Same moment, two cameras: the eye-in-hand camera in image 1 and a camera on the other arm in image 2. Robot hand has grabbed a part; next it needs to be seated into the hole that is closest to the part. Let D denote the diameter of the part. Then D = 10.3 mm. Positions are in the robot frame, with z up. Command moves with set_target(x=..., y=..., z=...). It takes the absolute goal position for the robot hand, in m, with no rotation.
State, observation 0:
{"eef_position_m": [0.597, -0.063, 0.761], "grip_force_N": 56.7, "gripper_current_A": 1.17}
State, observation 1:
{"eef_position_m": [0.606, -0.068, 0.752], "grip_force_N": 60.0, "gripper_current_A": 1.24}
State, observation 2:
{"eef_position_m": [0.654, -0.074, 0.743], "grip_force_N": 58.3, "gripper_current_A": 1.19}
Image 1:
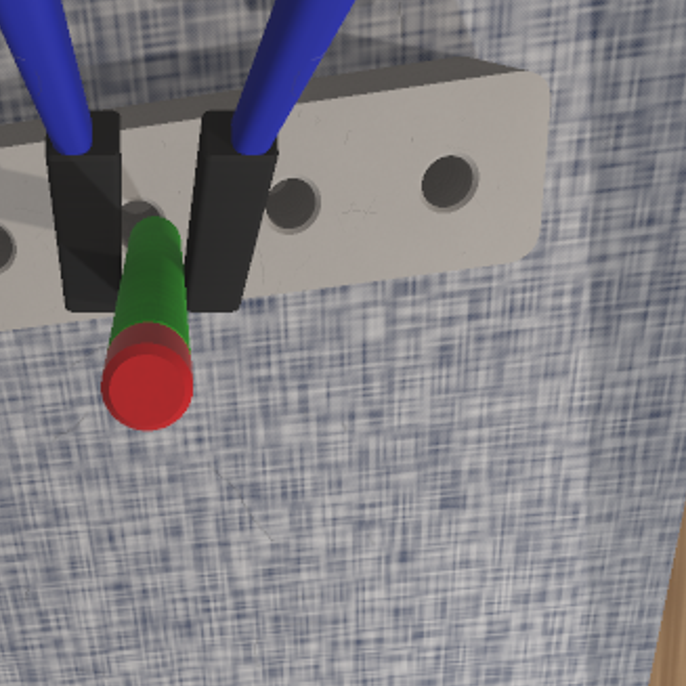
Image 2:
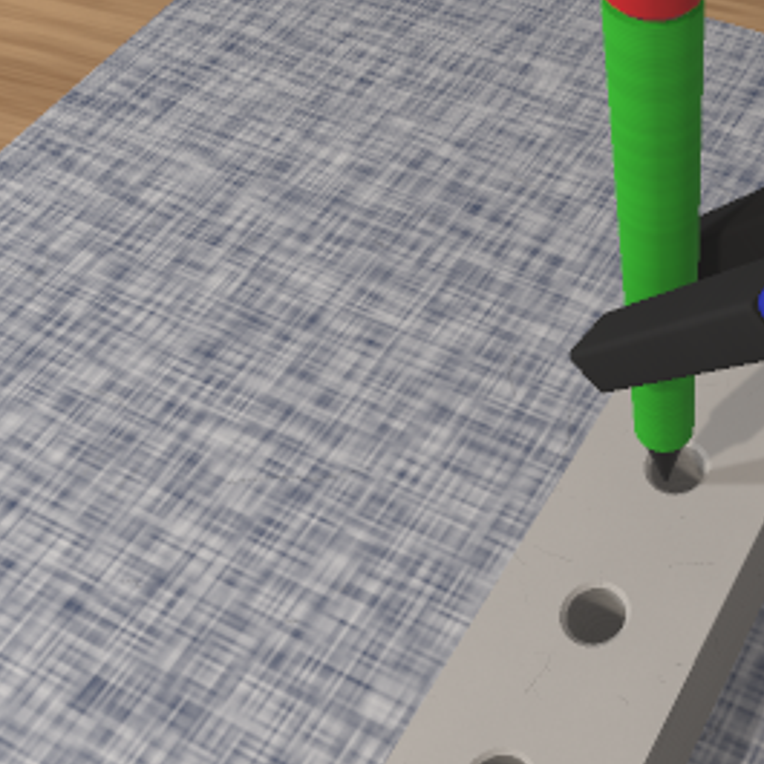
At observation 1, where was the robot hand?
[0.606, -0.068, 0.752]
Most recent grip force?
58.3 N
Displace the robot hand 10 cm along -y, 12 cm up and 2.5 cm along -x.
set_target(x=0.629, y=-0.174, z=0.863)
